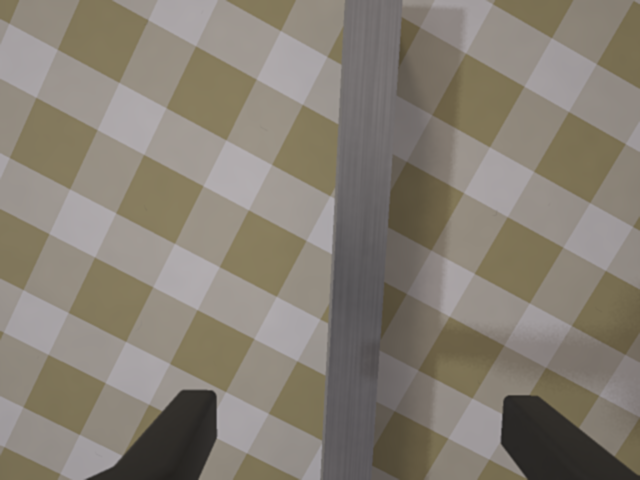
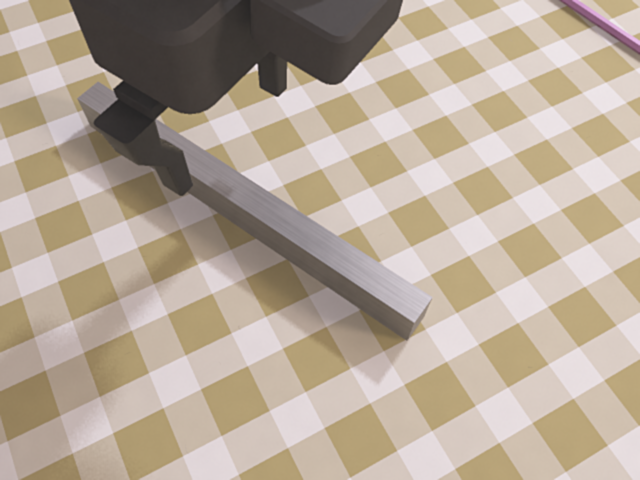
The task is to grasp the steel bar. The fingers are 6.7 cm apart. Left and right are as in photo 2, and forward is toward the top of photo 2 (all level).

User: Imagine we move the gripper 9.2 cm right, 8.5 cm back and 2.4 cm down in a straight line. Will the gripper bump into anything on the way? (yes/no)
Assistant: no
